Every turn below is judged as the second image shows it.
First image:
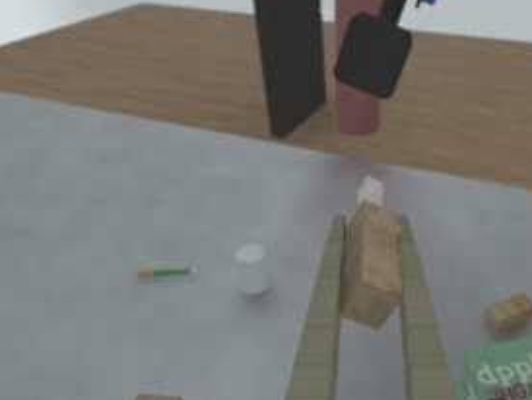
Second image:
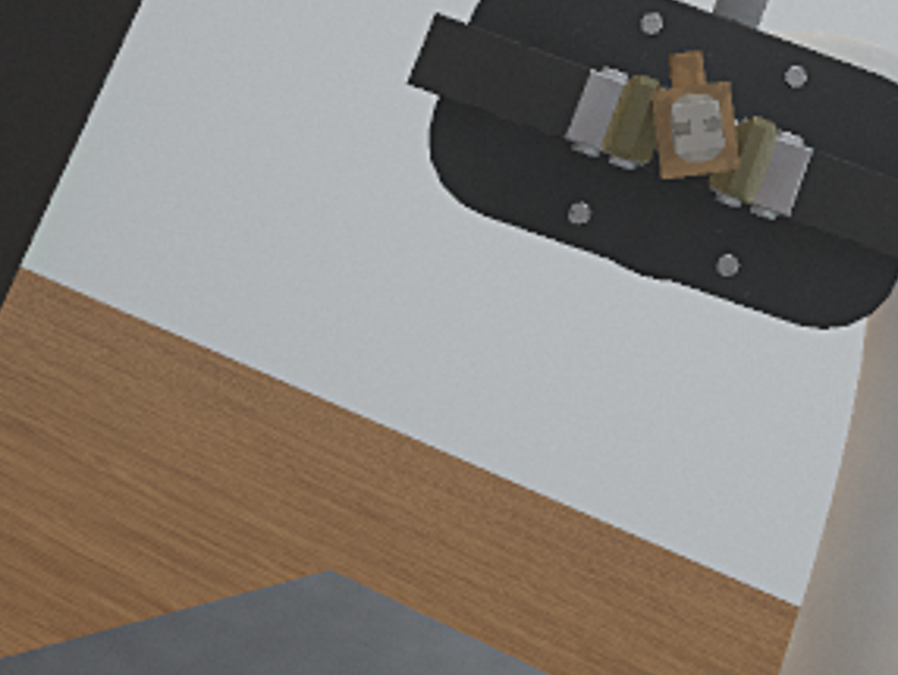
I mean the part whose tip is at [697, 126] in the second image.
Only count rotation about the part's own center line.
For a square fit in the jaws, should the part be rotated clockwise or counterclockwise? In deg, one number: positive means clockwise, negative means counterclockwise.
27
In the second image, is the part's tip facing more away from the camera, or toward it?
Toward
